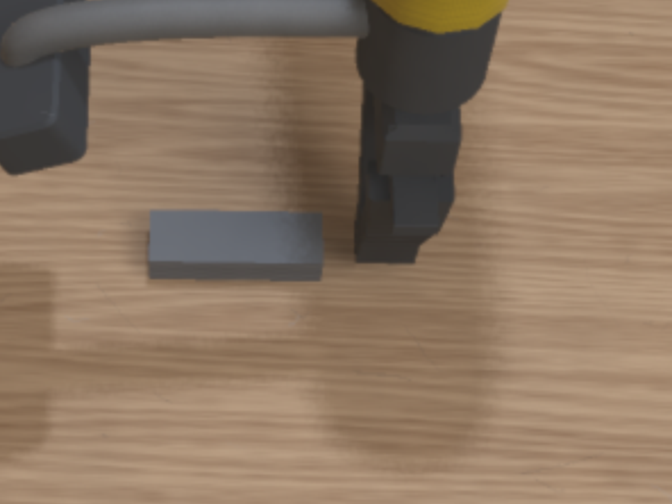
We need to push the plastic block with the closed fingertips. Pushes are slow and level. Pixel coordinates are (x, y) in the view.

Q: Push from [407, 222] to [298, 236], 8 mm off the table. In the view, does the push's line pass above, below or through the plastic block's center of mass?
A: Through it

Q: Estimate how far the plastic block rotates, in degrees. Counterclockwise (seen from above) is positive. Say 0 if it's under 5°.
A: 0
